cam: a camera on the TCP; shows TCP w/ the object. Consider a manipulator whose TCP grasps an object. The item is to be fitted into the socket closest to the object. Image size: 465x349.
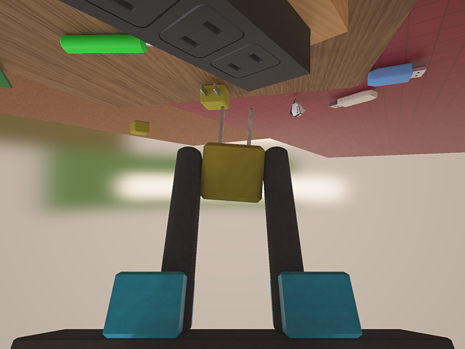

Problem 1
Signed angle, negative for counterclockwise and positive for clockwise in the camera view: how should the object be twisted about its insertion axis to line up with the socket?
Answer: -41°
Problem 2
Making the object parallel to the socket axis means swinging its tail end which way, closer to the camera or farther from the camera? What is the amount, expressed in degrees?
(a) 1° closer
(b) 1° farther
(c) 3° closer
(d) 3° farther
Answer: d
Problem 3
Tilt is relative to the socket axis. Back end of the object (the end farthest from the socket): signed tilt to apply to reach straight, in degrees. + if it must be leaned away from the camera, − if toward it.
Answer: 3°
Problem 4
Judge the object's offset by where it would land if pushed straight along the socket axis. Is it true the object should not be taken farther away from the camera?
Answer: No
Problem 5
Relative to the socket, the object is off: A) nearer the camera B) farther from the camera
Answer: A
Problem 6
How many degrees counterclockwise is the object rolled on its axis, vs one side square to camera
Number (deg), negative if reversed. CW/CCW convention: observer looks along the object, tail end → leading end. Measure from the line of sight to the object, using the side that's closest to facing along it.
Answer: 0
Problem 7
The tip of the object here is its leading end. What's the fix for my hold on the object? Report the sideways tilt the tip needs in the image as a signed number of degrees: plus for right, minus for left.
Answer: -3°
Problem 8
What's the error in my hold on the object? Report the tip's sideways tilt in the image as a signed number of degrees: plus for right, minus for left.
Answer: 3°
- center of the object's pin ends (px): [237, 109]
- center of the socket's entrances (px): [244, 63]
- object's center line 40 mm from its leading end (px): [230, 198]
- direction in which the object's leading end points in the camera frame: [0.07, -1.00, 0.07]
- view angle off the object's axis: 70°
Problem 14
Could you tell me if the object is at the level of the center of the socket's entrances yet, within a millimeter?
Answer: no
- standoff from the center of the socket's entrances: 22.6 mm
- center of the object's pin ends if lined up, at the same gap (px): [244, 111]
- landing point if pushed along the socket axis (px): [237, 60]
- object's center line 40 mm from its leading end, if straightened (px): [236, 198]
